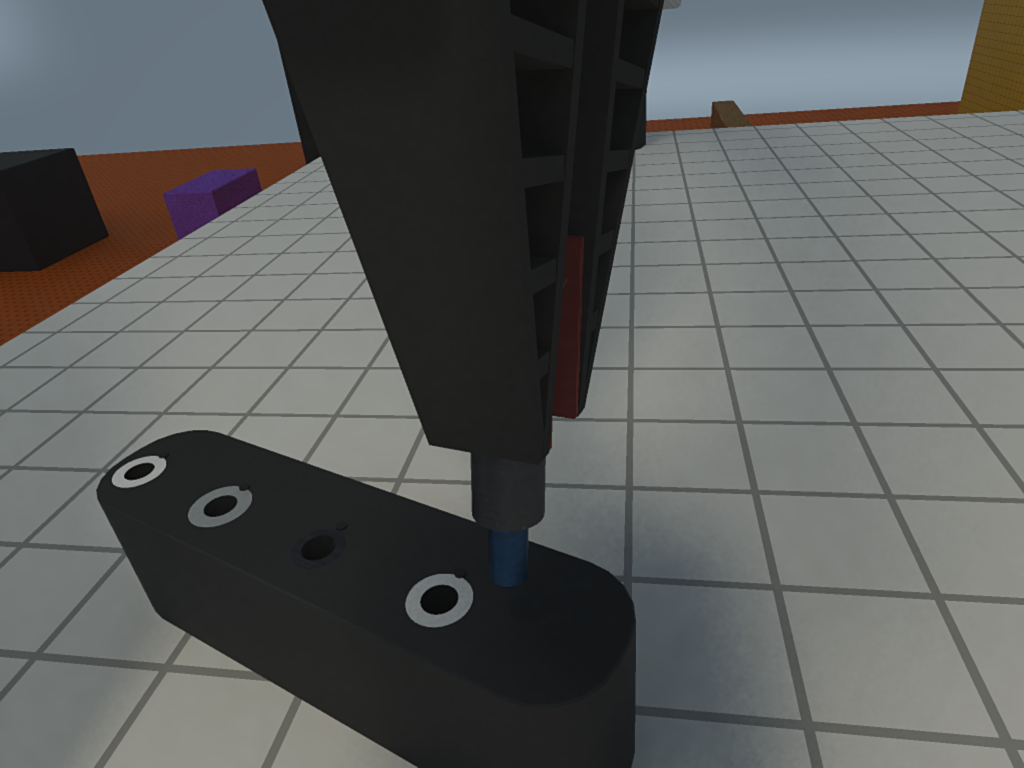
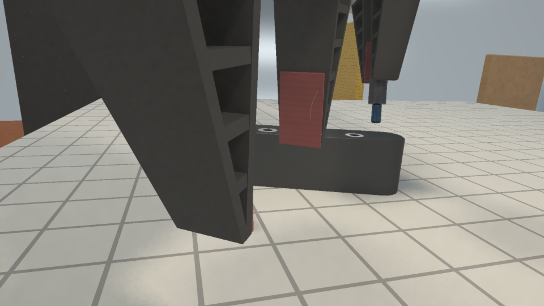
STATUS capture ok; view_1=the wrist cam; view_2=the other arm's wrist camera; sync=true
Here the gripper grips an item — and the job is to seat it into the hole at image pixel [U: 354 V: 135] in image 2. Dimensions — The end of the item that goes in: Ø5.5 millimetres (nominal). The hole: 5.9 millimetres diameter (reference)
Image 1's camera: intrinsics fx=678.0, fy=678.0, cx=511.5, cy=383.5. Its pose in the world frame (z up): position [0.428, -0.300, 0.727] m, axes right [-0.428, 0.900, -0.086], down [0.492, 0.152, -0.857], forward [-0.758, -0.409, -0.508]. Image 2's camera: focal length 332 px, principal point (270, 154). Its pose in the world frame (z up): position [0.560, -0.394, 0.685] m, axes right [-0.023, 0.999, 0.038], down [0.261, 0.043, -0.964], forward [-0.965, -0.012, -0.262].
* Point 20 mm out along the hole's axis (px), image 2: (358, 100)
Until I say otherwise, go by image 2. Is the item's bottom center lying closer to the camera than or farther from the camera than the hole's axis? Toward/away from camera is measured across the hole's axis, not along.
Farther
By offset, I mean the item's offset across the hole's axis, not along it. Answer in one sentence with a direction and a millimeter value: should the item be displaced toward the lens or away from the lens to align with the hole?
It should be displaced 4.4 mm toward the lens.
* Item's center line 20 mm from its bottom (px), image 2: (377, 88)
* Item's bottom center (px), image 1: (508, 579)
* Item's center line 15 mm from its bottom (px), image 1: (508, 485)
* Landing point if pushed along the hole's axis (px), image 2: (374, 135)
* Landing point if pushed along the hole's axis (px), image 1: (512, 615)
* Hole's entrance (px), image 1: (439, 599)
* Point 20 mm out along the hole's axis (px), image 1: (418, 498)
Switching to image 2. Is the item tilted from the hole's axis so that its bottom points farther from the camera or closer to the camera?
Closer
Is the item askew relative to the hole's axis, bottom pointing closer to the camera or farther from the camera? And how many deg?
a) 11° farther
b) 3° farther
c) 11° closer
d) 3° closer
c
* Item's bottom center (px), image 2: (375, 123)
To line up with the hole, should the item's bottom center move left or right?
Left
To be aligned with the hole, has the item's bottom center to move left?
Yes
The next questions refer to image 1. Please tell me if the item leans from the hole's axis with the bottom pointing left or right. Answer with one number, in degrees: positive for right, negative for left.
-7
